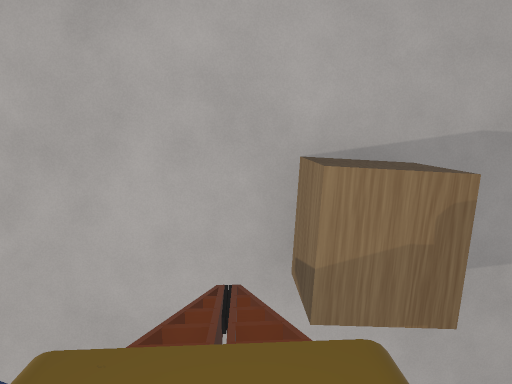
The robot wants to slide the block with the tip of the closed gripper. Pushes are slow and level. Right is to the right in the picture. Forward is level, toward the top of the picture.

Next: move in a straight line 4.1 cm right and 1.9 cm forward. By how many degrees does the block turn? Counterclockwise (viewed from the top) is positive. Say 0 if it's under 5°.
0

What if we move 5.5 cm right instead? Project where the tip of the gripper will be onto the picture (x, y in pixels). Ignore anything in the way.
(361, 289)

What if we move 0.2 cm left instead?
(223, 291)
